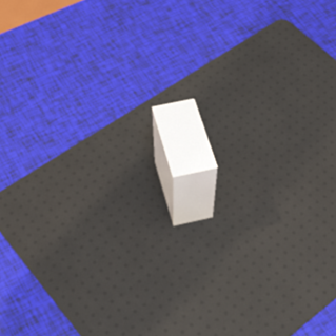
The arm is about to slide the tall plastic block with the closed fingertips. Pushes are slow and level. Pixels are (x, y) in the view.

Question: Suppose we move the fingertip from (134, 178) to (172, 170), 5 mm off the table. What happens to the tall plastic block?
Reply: It slides, and turns clockwise by about 20° (seen from above).
